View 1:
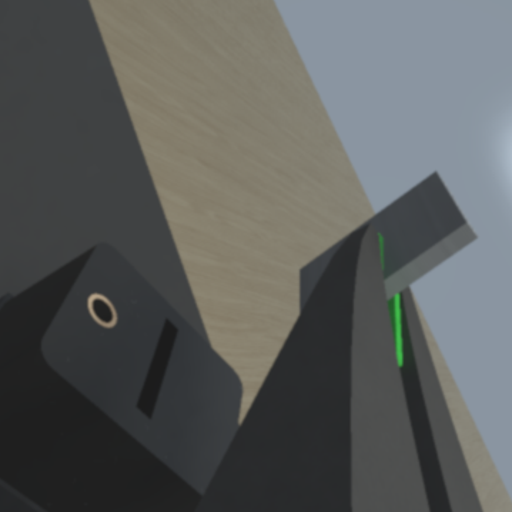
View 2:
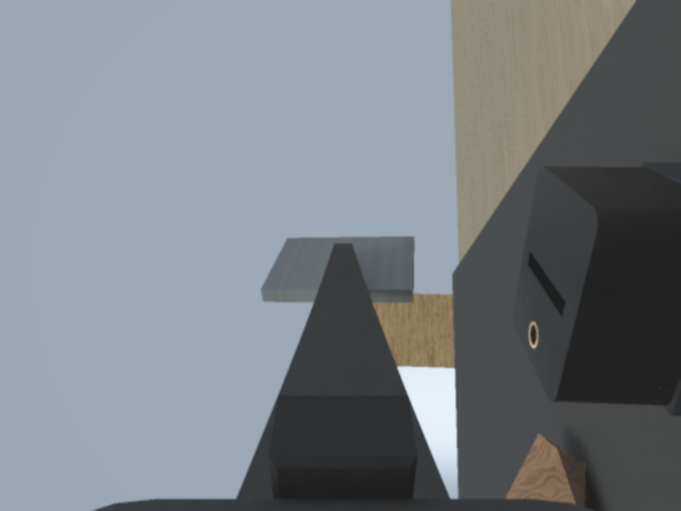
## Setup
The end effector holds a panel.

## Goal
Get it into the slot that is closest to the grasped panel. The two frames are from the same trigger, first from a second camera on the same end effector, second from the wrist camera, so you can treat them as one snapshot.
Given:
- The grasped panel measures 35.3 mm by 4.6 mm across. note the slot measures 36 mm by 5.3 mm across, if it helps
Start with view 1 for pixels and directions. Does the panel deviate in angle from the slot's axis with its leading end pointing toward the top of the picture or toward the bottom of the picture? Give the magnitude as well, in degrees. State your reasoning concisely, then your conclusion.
Leading end at (304, 307)
30 mm back along its center line: (401, 238)
If it were straight, that would be at (407, 250)
The difference has a component of 12.7 px toward the top of the picture
At about 4.14 px/mm, that's 12.7 / 4.14 = 3.1 mm
Its rear end leans asin(3.1 / 30) = 6° that way, so its leading end points toward the bottom of the picture
Answer: 6° down
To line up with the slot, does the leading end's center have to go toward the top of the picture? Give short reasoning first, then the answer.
Leading end at (304, 307), slot at (159, 364)
Gap along the axis ≈ 42.8 mm
Pushed straight in, it lands at (170, 382)
Its miss has a component of 21.2 px toward the bottom of the picture
Scale that way ≈ 3.79 px/mm
Offset = 21.2 / 3.79 = 5.6 mm
Answer: Yes
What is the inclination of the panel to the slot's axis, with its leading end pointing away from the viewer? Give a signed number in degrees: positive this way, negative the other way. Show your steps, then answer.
If it were straight, the panel would be seen about 70° from end-on
It's seen about 72° from end-on
Its rear end leans 72 - 70 = 2° away from the viewer, so its leading end points toward the viewer
Answer: -2
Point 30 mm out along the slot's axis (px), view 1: (251, 312)
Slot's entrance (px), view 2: (544, 281)
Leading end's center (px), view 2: (413, 266)
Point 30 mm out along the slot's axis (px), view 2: (451, 278)
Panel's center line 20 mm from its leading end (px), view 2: (352, 266)
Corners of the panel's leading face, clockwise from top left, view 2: (414, 236), (414, 247), (413, 303), (413, 289)
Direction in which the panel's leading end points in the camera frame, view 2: [0.99, 0.00, -0.15]
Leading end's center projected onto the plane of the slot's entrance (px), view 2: (549, 269)
